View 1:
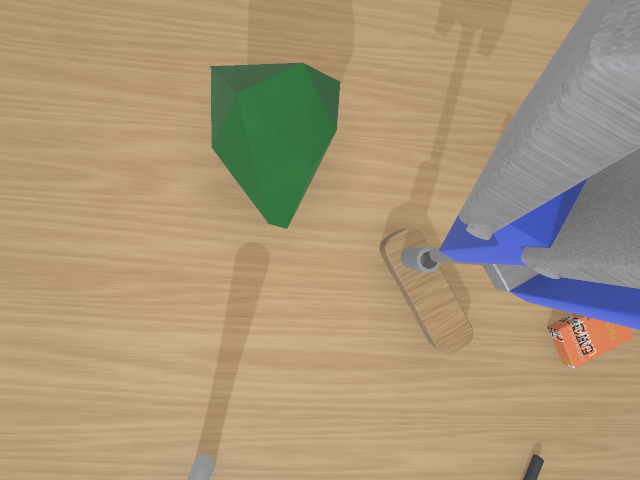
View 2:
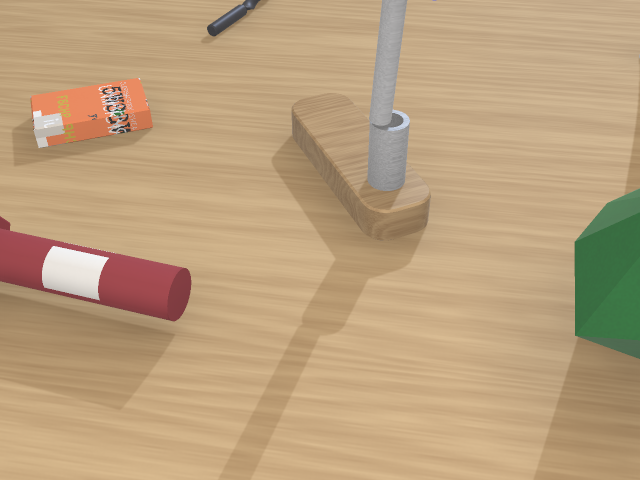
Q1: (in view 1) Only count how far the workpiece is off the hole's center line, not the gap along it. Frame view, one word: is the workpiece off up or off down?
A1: up

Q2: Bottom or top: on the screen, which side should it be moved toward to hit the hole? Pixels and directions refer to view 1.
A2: bottom

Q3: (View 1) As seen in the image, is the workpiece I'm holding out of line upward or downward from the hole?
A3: upward

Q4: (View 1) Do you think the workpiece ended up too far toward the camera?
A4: No

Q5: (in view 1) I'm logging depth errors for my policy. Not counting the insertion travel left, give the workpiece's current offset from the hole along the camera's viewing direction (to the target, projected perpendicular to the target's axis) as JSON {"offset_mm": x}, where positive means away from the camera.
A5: {"offset_mm": 3}

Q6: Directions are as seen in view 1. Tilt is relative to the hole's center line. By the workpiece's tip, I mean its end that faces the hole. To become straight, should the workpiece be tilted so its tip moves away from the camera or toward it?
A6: It should be tilted so its tip moves toward the camera.

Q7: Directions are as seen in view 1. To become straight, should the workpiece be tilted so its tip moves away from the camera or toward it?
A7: It should be tilted so its tip moves toward the camera.
